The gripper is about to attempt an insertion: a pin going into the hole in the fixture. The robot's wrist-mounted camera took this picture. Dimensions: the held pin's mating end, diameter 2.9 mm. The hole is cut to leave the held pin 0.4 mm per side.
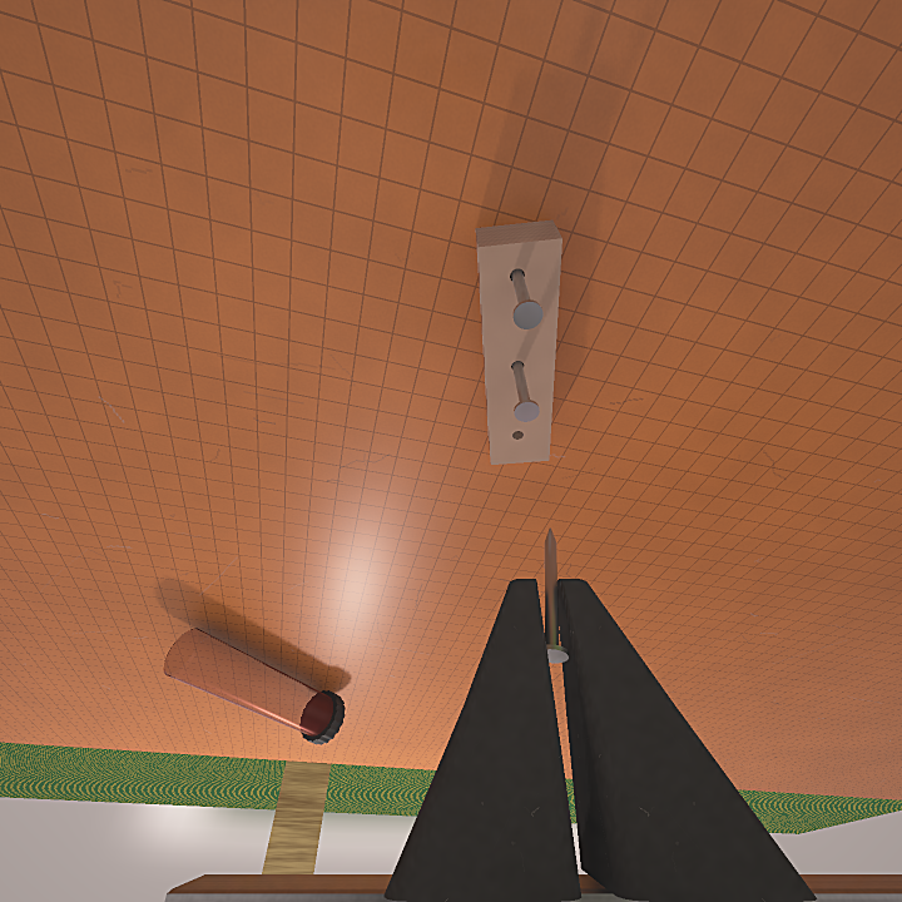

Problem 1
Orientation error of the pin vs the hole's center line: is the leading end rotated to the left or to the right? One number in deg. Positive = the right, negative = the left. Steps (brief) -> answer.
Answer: Leading end at (550, 528)
30 mm back along its center line: (552, 644)
If it were straight, that would be at (573, 644)
The difference has a component of 21.1 px to the left
At about 4.91 px/mm, that's 21.1 / 4.91 = 4.3 mm
Its tail end leans asin(4.3 / 30) = 8° that way, so its leading end points to the right
Final answer: +8

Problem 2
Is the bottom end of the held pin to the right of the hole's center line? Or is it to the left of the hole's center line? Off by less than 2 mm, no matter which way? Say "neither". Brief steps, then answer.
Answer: Leading end at (550, 528), hole at (517, 435)
Gap along the axis ≈ 42.2 mm
Pushed straight in, it lands at (529, 422)
Its miss has a component of 13.2 px to the right
Scale that way ≈ 3.13 px/mm
Offset = 13.2 / 3.13 = 4.2 mm
Final answer: Right

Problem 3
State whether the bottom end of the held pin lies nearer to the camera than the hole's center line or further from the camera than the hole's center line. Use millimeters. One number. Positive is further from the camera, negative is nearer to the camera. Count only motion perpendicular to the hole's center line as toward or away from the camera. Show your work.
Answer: Leading end at (550, 528), hole at (517, 435)
Gap along the axis ≈ 42.2 mm
Pushed straight in, it lands at (529, 422)
Its miss has a component of 10.2 px nearer to the camera
Scale that way ≈ 2.33 px/mm
Offset = 10.2 / 2.33 = 4.4 mm
Final answer: -4.4
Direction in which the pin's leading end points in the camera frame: [0.14, -0.68, 0.72]
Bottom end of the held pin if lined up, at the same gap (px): (535, 540)
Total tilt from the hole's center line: 8 deg
